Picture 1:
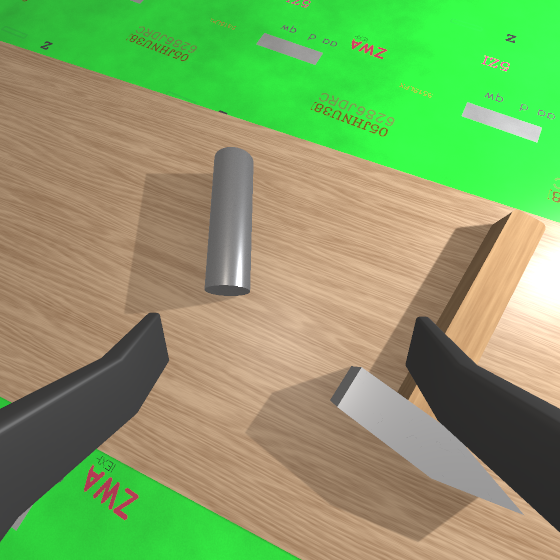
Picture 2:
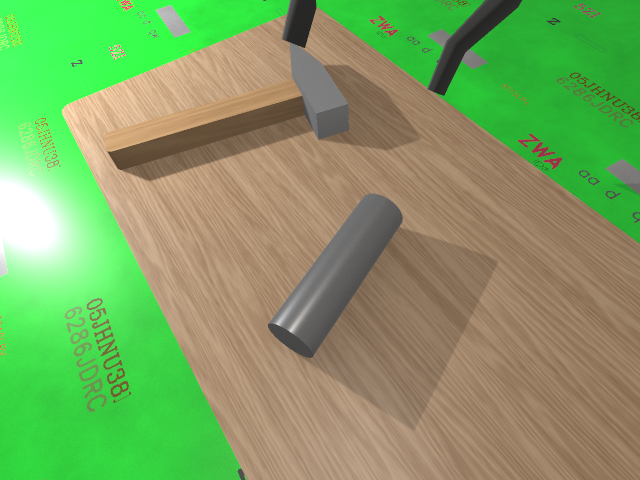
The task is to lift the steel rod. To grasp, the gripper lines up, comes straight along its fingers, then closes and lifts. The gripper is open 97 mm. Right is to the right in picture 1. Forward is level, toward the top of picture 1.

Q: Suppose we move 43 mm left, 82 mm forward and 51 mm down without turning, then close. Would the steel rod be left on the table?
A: Yes

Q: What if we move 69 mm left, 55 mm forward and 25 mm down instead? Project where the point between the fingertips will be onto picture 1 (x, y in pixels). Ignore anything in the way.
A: (158, 241)

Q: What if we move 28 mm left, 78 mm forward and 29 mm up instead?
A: (211, 122)

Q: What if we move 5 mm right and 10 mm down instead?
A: (299, 342)

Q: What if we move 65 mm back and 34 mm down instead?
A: (287, 493)
